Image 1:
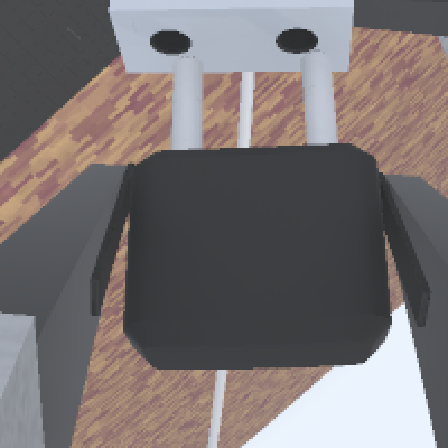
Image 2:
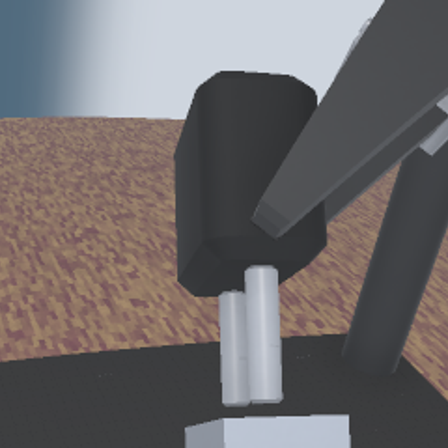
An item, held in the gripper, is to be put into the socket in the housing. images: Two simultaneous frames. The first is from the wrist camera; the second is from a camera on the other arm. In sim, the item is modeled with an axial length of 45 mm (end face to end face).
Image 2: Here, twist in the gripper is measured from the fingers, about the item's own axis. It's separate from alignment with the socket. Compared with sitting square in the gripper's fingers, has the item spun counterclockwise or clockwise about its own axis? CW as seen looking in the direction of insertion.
Counterclockwise
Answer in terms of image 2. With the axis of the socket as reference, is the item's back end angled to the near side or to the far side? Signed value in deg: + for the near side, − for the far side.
2
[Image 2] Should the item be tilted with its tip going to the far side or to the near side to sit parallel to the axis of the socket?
Near side
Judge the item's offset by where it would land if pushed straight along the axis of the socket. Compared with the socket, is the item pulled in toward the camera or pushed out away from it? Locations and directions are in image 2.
Pulled in
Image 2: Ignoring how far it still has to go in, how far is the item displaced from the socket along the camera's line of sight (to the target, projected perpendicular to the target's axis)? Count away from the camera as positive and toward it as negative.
-3.0 mm
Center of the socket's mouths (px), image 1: [233, 41]
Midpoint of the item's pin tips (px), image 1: [251, 60]
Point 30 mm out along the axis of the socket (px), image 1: [226, 227]
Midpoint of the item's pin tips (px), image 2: [249, 404]
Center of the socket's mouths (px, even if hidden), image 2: [255, 422]
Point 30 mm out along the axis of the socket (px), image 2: [245, 226]
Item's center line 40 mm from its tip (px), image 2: [239, 141]
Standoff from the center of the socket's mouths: 2.4 mm
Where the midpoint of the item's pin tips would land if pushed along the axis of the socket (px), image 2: [250, 421]
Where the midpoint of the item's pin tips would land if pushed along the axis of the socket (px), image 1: [252, 46]
